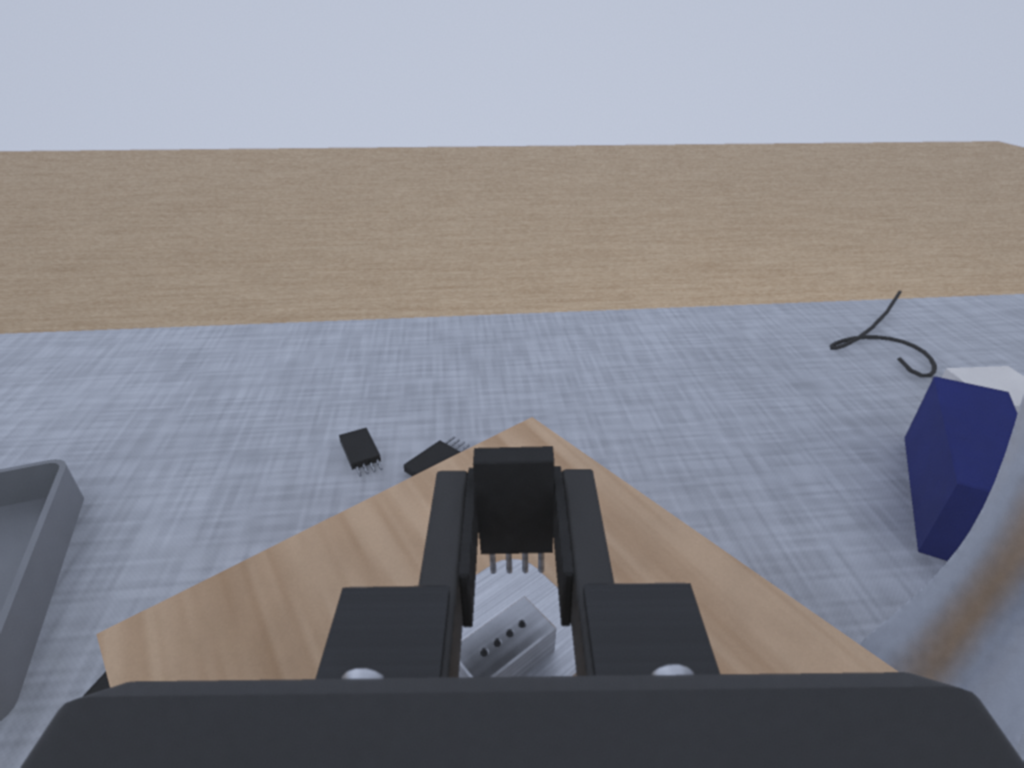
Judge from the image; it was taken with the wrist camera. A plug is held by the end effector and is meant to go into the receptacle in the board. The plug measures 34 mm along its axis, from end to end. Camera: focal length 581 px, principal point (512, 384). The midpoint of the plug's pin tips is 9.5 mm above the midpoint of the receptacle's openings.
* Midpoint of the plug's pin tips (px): (517, 571)
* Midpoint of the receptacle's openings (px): (503, 637)
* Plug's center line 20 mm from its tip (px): (515, 507)
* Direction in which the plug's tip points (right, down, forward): [0.03, 0.82, 0.57]
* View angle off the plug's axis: 37°
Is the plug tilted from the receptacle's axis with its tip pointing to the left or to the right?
Right
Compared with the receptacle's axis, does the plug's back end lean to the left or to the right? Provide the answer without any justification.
Left
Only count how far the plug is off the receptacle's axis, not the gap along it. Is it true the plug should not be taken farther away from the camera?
Yes
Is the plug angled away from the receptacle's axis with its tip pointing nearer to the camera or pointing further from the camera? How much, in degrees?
2° further
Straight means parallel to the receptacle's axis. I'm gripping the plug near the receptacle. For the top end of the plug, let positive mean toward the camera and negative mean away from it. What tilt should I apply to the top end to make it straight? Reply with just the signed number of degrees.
-2
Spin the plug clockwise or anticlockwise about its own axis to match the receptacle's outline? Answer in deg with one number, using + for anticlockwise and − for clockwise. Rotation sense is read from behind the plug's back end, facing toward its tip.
40
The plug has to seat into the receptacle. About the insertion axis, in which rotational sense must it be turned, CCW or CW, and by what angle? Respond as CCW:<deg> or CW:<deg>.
CCW:40
